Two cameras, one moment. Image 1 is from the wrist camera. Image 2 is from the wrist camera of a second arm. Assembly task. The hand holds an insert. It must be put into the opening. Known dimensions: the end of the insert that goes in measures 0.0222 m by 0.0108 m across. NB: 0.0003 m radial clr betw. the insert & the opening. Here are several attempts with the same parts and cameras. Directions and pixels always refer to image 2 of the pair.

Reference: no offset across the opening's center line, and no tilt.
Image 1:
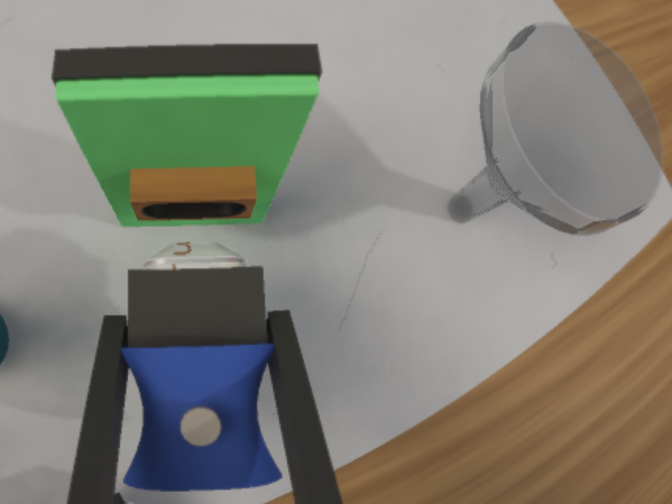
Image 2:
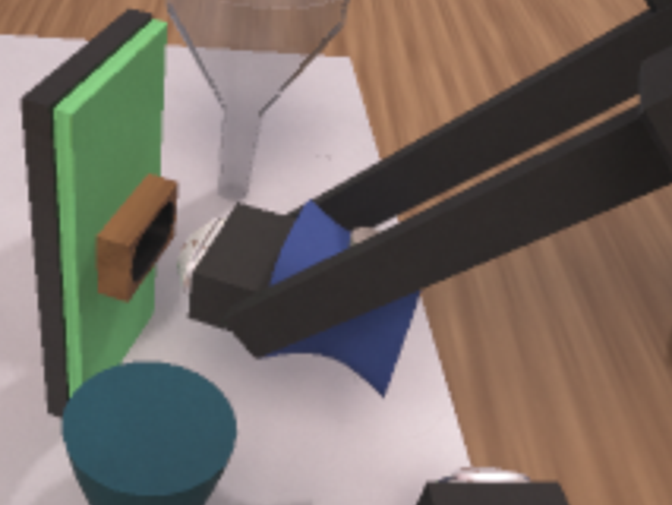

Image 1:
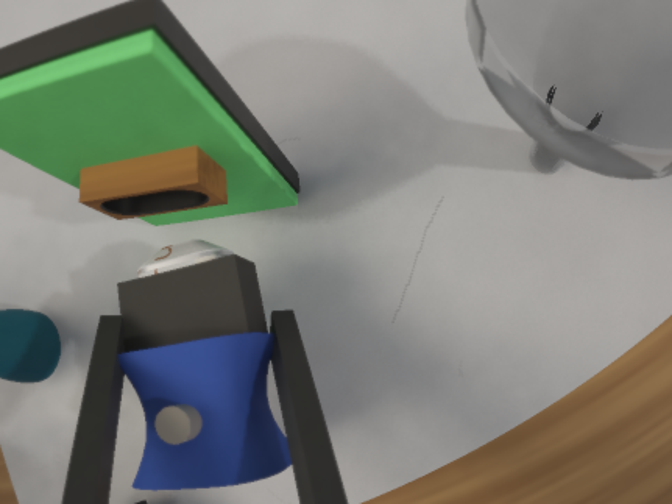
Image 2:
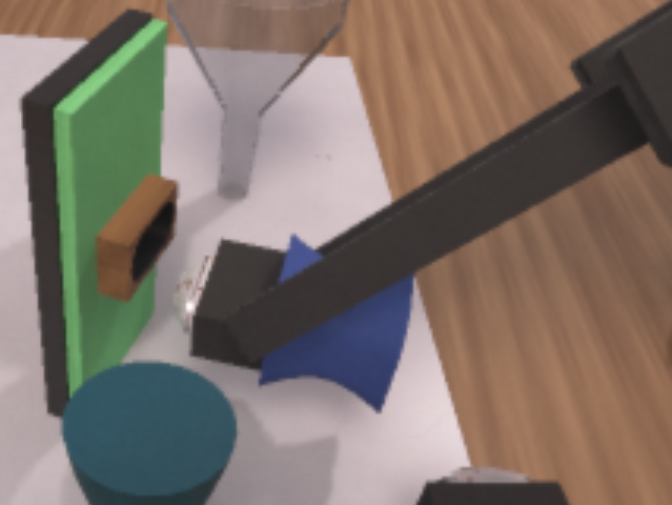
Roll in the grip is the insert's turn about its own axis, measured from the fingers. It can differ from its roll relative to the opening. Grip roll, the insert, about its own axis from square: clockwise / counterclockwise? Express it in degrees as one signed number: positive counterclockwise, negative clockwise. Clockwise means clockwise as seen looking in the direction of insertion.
+25
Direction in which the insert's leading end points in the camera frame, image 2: [-0.97, -0.22, 0.13]

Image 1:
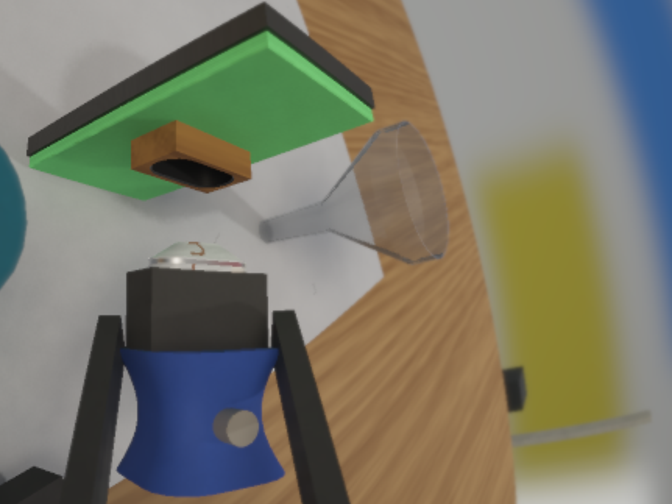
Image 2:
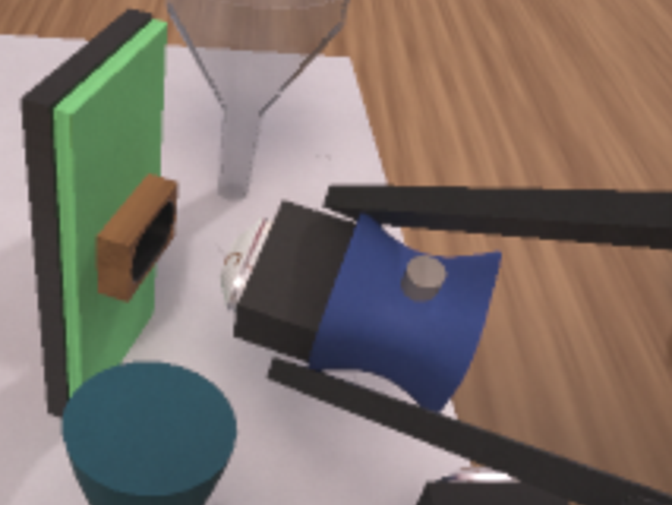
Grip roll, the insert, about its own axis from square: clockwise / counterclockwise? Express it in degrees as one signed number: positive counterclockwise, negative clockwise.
-30
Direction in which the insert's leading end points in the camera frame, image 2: [-0.93, -0.33, 0.16]
